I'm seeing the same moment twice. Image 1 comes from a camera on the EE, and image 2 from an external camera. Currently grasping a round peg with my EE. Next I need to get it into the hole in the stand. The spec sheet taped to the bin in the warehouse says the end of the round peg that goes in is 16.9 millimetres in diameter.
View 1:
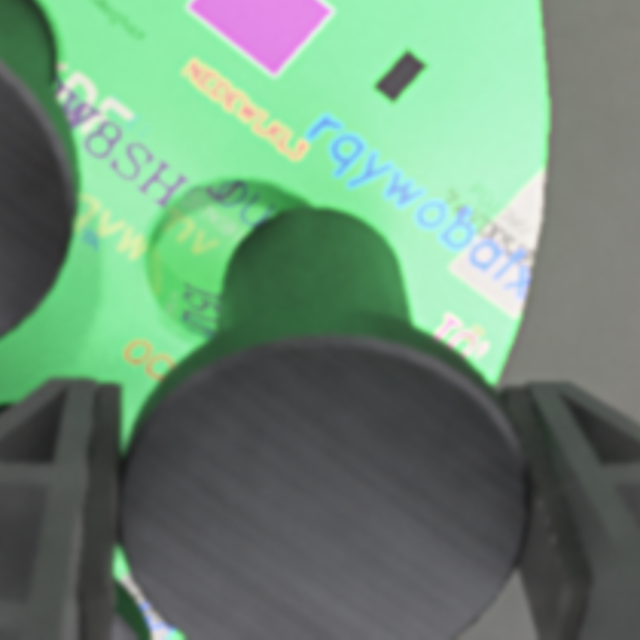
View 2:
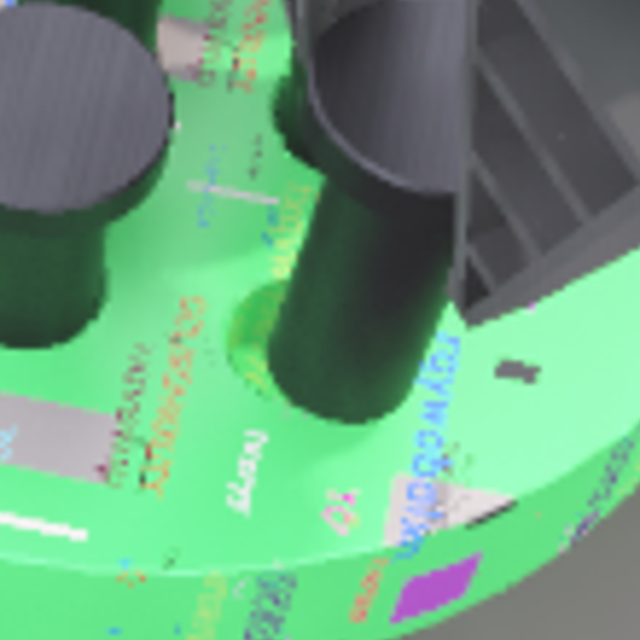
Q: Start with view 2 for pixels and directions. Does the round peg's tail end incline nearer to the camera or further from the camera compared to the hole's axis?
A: further
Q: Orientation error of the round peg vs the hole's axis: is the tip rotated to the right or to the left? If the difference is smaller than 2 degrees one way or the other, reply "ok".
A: left
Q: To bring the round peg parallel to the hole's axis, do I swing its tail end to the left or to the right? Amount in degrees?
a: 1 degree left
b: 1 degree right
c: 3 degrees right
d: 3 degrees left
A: d
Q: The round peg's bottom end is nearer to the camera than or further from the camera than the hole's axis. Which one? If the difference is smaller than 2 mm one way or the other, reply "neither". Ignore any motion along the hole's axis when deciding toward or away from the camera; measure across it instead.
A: nearer
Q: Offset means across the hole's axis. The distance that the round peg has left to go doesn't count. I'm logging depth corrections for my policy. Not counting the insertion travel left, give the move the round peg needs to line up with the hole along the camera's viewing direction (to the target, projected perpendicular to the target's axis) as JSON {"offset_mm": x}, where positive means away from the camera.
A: {"offset_mm": 5.2}
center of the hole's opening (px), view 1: [238, 268]
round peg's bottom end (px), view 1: [313, 291]
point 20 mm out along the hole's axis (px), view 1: [240, 383]
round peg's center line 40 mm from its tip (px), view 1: [323, 522]
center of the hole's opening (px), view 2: [306, 337]
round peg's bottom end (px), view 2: [340, 363]
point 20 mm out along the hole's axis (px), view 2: [337, 225]
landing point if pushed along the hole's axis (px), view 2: [333, 384]
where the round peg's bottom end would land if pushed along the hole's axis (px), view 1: [310, 271]
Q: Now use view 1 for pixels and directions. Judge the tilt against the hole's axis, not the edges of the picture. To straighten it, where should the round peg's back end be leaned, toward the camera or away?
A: It should be leaned away from the camera.
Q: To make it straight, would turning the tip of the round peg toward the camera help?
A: Yes
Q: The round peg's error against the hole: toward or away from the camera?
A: Away
